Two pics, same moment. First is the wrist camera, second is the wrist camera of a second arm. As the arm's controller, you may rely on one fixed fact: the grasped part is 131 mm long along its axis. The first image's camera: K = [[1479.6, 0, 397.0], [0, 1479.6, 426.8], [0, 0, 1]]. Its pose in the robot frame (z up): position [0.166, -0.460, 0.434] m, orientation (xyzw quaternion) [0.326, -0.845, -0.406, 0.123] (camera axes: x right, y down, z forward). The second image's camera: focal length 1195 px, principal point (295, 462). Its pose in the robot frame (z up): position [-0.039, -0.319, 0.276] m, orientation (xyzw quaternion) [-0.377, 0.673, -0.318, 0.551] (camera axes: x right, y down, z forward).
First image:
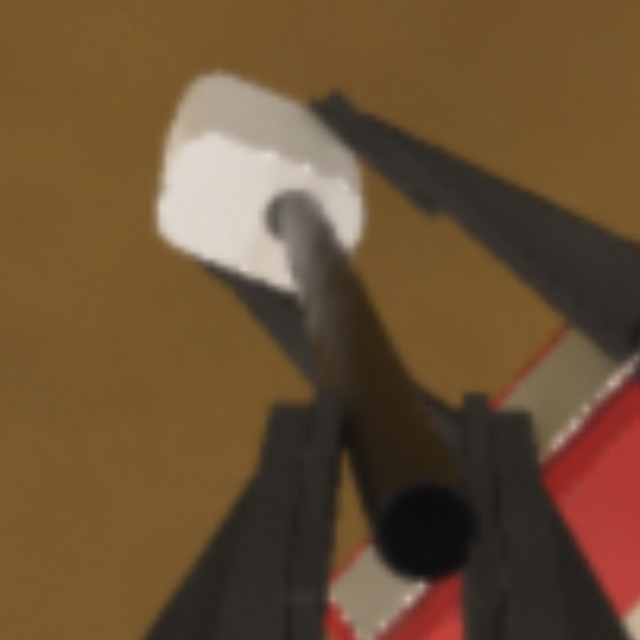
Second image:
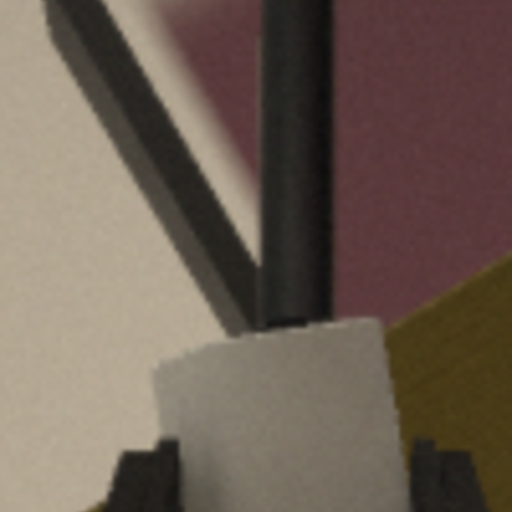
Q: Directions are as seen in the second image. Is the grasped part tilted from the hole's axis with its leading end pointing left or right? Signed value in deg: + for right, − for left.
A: -10
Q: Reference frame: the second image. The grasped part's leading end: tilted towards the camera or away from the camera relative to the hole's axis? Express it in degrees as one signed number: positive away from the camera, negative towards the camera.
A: -6
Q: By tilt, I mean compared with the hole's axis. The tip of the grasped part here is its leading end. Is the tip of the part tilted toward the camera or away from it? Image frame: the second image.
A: toward
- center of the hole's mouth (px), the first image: (291, 217)
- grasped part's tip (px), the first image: (300, 215)
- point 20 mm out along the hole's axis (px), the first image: (294, 268)
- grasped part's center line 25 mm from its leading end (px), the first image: (312, 246)
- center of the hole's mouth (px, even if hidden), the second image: (285, 336)
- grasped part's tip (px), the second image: (296, 324)
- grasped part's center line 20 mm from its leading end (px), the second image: (297, 133)
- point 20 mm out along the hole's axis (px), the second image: (251, 143)
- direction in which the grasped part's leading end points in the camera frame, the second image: [0.00, 1.00, -0.05]
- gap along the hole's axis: 0.9 mm
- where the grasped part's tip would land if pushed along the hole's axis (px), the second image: (298, 334)
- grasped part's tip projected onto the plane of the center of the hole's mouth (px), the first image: (299, 213)
